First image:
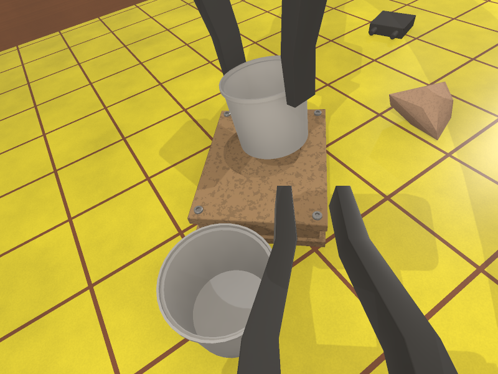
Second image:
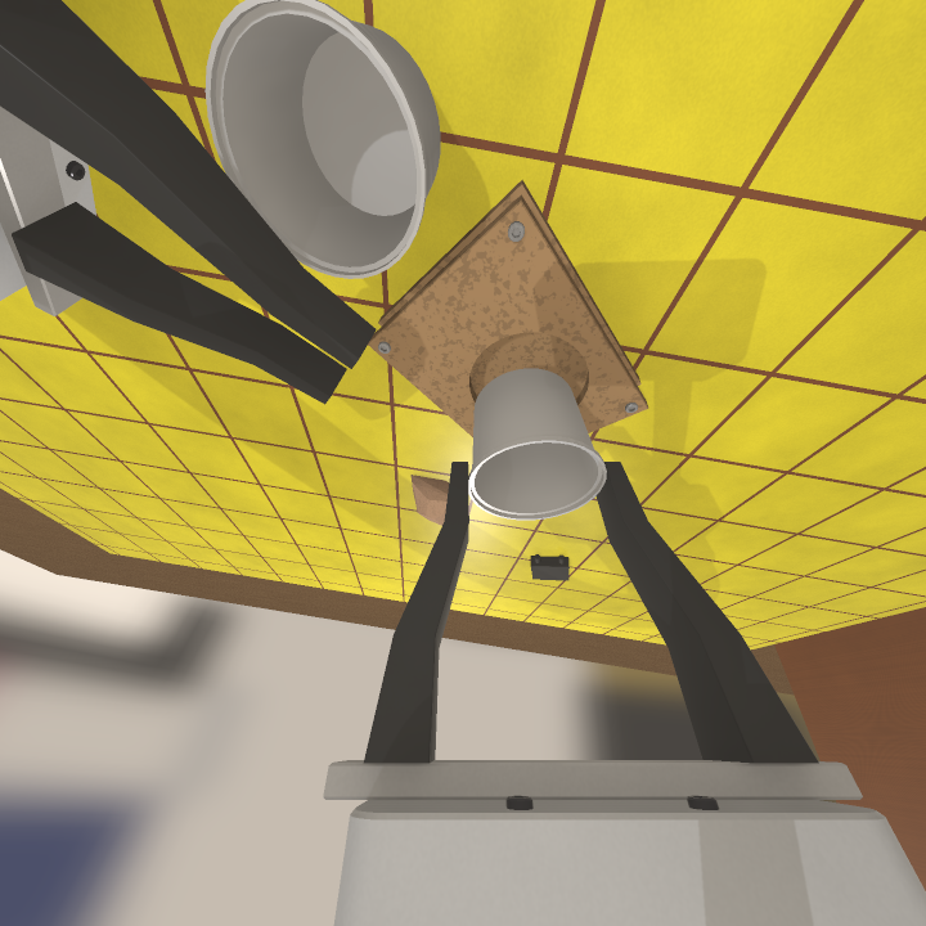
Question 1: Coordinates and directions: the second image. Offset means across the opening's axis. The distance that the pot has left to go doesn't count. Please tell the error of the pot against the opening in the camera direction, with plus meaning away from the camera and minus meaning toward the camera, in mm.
+10.9 mm
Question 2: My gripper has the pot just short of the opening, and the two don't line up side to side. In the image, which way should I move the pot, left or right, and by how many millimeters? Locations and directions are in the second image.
Right, 1.6 mm
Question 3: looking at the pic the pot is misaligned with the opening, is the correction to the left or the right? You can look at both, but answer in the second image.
to the right
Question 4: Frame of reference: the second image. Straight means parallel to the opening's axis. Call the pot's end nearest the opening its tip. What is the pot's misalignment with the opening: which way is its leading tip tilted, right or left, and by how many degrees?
Left, 7.0 degrees
